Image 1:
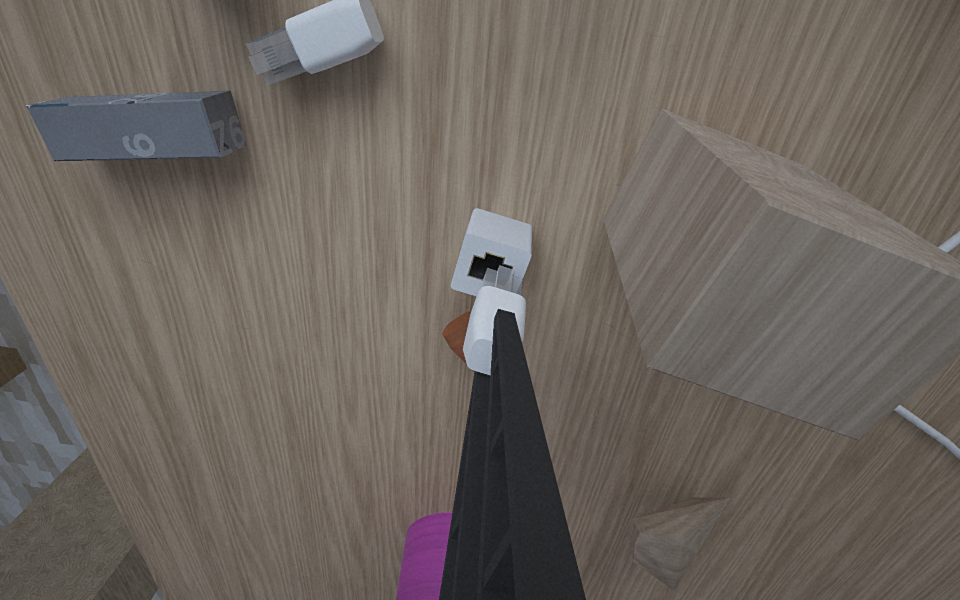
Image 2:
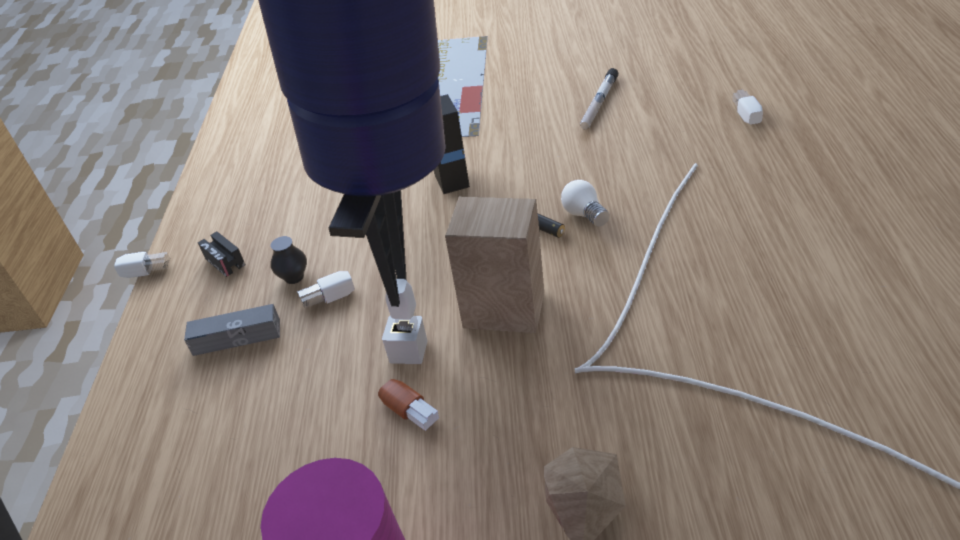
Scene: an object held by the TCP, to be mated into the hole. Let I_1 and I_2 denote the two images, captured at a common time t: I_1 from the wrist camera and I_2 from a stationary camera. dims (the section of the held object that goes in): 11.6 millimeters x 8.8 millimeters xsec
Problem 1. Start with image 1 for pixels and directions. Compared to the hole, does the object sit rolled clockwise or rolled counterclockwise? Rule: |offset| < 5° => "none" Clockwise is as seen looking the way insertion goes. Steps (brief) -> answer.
Across its tip, its midline runs from [484, 275] to [519, 286]
Matched to the hole, that would run from [484, 276] to [519, 286]
So it's rolled about 1° clockwise
=> none
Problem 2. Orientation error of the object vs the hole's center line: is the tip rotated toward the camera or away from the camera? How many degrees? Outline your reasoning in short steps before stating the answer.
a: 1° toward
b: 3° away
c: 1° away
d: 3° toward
If it were straight, the object would be seen about 30° from end-on
It's seen about 33° from end-on
Its back end leans 33 - 30 = 3° away from the camera, so its tip points toward the camera
=> d
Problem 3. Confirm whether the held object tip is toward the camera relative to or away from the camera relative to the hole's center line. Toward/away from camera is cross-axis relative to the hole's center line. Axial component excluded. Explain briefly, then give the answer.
Image 1: tip at [501, 281], hole at [489, 271]
Image 2: tip at [408, 326], hole at [402, 327]
Let g be the gap along the axis, d the offset away from image 1's camera, and s the offset to the right in image 1
s ≈ 4.3 mm
In image 1 it looks 2.4 mm out along the axis: 0.48 g + 0.88 d - 0.03 s = 2.4
In image 2 it looks -0.1 mm out along the axis: 0.71 g - 0.68 d - 0.18 s = -0.1
Solving: g = 2.4 mm, d = 1.5 mm
=> Away
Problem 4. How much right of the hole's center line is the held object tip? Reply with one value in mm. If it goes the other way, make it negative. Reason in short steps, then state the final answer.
Tip at [501, 281], hole at [489, 271]
Gap along the axis ≈ 2.4 mm
Pushed straight in, it lands at [502, 277]
Its miss has a component of 13.3 px right
Scale that way ≈ 3.11 px/mm
Offset = 13.3 / 3.11 = 4.3 mm
=> +4.3
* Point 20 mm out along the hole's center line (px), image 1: [483, 304]
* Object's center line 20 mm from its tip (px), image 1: [496, 319]
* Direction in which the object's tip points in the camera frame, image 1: [0.11, -0.57, 0.81]
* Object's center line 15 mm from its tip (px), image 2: [403, 310]
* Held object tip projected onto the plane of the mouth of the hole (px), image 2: [408, 329]
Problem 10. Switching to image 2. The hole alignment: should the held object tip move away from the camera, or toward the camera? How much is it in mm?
2.6 mm away
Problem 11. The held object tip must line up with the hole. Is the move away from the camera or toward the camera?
Away
